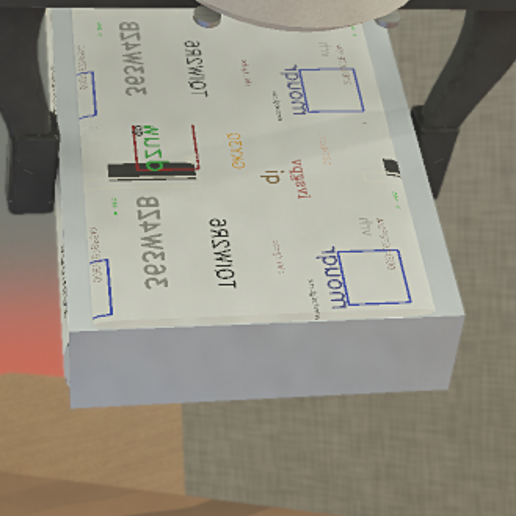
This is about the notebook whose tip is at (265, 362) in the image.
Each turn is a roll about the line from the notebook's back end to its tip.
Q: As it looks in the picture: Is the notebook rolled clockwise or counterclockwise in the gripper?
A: counterclockwise
